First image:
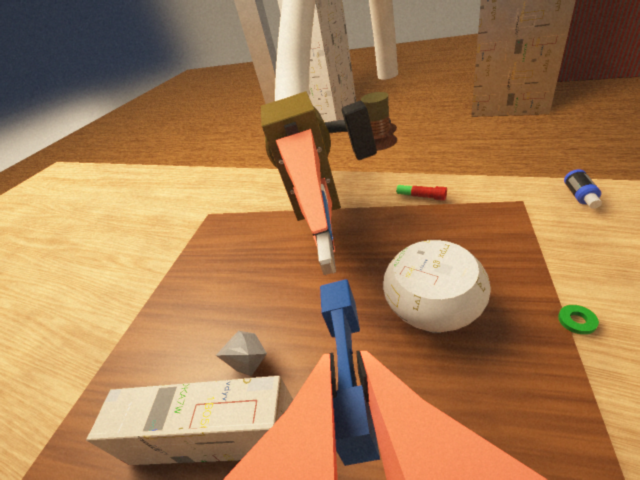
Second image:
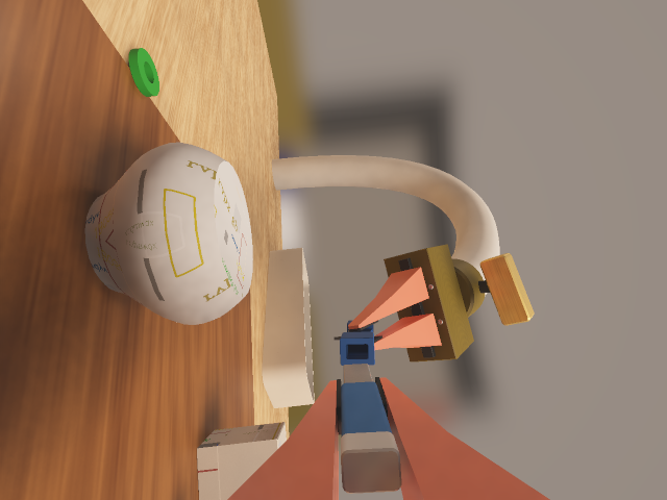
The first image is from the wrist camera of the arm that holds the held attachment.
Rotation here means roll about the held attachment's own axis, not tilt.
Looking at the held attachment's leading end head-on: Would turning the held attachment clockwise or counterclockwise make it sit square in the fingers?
Counterclockwise
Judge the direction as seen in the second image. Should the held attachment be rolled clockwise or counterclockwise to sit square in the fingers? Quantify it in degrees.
Counterclockwise, 12°
